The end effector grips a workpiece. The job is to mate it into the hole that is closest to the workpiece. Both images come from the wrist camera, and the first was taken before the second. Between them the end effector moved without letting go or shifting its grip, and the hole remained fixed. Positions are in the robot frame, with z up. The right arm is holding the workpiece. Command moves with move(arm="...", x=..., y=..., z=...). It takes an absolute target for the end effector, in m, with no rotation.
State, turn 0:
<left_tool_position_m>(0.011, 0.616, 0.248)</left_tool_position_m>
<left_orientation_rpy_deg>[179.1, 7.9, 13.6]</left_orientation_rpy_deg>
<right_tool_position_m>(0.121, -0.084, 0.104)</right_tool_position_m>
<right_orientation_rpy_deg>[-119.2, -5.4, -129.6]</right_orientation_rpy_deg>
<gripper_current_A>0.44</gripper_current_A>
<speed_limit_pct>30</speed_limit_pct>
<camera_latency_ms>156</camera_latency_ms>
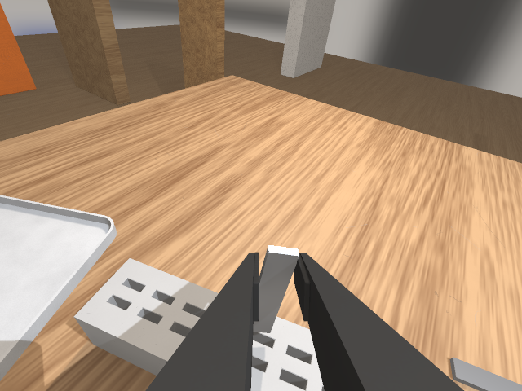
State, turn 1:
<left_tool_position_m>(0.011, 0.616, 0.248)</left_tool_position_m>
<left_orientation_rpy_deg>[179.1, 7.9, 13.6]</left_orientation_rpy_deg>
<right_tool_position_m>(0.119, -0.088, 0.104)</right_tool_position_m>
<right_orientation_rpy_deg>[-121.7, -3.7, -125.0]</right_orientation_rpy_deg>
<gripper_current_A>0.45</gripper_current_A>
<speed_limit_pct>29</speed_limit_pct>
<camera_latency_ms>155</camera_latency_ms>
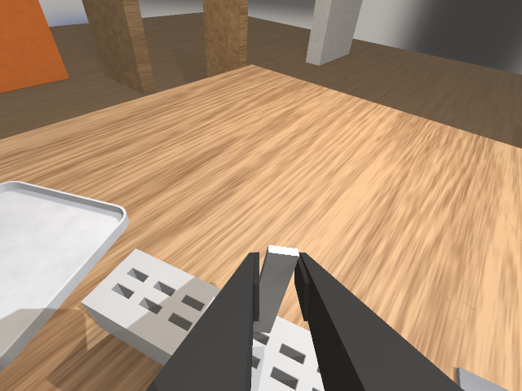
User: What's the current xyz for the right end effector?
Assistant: (0.119, -0.088, 0.104)
